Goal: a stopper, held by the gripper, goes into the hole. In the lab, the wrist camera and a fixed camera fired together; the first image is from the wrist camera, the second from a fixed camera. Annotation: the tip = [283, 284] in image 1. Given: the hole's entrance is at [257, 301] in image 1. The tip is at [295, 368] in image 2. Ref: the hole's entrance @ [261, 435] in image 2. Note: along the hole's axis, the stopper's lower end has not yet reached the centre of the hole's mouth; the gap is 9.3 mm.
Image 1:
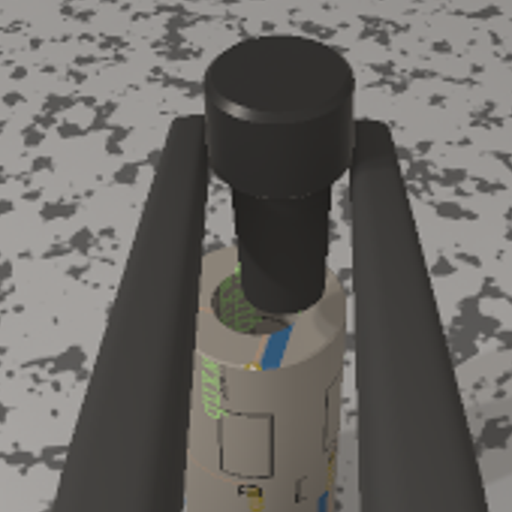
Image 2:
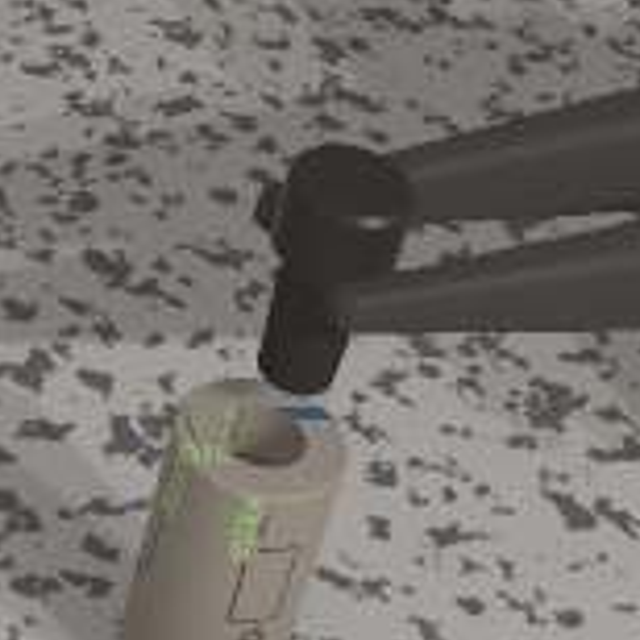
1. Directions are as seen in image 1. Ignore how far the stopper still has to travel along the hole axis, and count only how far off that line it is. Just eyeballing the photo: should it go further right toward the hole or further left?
It should go further left.
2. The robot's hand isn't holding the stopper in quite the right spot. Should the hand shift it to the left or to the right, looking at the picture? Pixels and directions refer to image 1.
It should shift it to the left.
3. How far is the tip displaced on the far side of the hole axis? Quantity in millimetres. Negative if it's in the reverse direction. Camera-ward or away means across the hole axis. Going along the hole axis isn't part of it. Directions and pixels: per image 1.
-5.8
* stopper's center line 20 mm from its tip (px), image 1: [281, 177]
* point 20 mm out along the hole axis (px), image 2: [289, 337]
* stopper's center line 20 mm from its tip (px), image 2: [326, 270]
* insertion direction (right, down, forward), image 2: [-0.13, 0.80, 0.58]
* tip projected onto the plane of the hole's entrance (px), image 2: [282, 413]
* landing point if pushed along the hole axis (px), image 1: [283, 328]
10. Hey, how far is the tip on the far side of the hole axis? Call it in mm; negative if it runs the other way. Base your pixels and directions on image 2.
+6.6
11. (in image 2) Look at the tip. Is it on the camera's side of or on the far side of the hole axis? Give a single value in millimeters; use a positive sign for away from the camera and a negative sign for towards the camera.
+6.6
